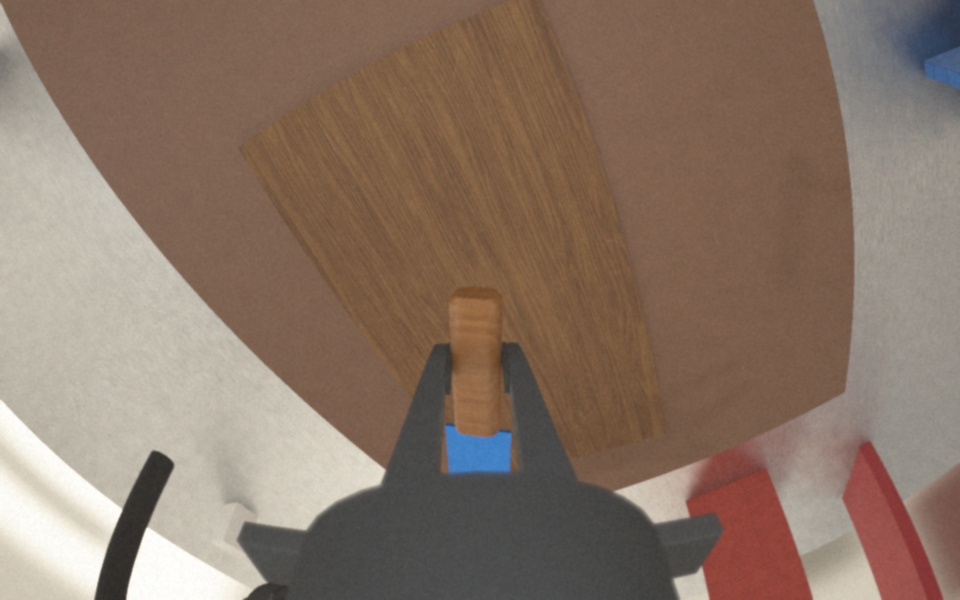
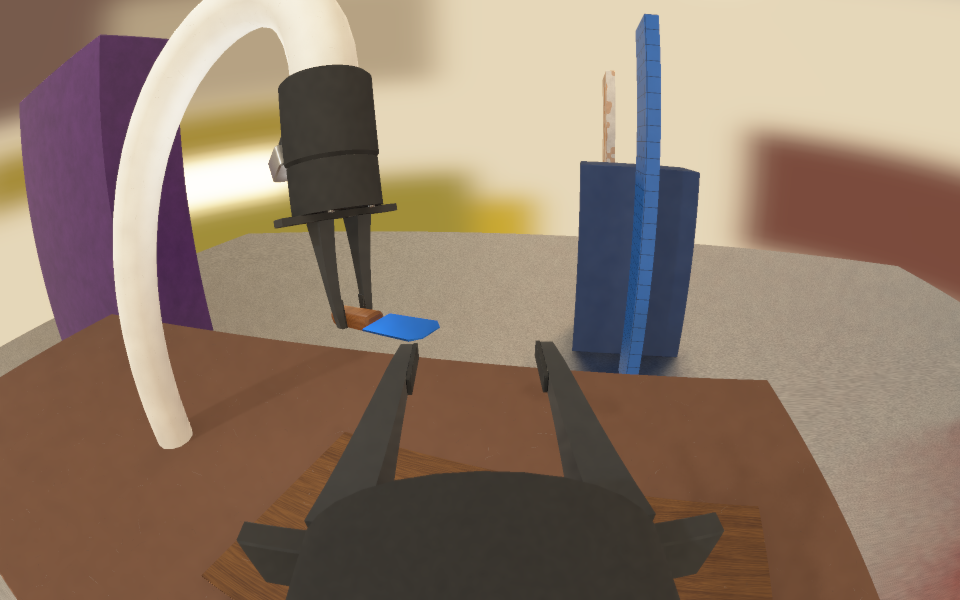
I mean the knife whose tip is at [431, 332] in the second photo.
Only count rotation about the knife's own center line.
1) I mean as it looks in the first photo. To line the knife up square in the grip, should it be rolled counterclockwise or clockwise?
Counterclockwise
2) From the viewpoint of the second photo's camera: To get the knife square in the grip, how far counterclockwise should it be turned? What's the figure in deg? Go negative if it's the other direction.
-11
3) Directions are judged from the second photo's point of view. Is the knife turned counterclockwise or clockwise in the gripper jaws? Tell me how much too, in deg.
11 degrees counterclockwise
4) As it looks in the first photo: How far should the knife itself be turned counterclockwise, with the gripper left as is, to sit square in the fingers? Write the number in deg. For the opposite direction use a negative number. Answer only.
11
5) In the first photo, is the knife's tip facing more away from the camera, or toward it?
Away
